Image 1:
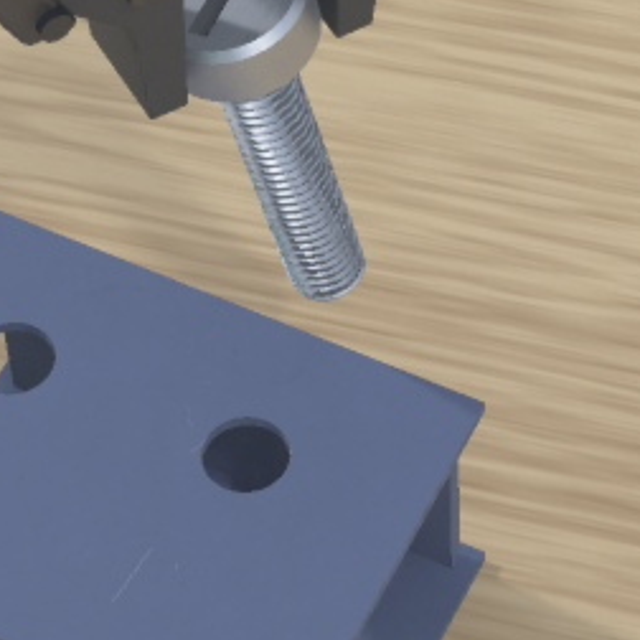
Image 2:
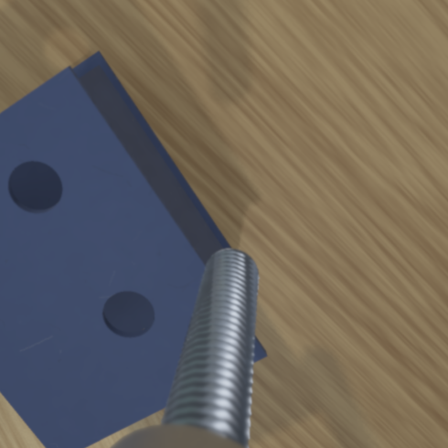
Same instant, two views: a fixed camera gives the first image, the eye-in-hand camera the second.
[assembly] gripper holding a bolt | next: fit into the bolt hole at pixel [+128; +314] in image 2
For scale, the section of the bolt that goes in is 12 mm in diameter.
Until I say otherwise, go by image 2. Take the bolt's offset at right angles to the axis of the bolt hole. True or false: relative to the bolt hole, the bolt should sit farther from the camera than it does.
True
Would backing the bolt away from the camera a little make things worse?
No
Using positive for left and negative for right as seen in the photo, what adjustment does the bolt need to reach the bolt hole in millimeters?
+24.2 mm
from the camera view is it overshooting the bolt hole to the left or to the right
to the right
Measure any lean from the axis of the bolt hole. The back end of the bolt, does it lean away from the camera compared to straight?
No
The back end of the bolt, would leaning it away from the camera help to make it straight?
Yes
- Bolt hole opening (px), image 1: (245, 454)
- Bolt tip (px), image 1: (327, 269)
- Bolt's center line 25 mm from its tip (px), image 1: (293, 177)
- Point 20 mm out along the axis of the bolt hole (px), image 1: (238, 378)
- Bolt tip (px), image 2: (232, 271)
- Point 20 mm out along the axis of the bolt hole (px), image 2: (119, 368)
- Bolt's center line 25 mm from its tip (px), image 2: (221, 334)
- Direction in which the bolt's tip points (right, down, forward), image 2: [0.24, -0.21, 0.95]
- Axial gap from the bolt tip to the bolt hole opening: 8.5 mm
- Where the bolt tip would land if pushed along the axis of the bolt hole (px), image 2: (228, 254)
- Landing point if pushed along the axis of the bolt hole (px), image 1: (329, 301)
